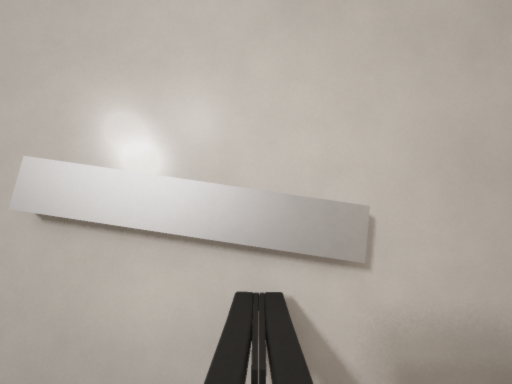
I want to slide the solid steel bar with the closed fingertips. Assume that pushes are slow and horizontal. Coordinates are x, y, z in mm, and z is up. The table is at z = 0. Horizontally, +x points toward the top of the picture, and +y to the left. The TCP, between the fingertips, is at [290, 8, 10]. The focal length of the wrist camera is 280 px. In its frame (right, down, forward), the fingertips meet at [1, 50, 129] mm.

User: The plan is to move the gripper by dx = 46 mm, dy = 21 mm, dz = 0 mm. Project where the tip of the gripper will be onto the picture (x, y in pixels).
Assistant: [216, 200]

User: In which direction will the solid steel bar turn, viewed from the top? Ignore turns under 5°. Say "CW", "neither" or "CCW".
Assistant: CCW
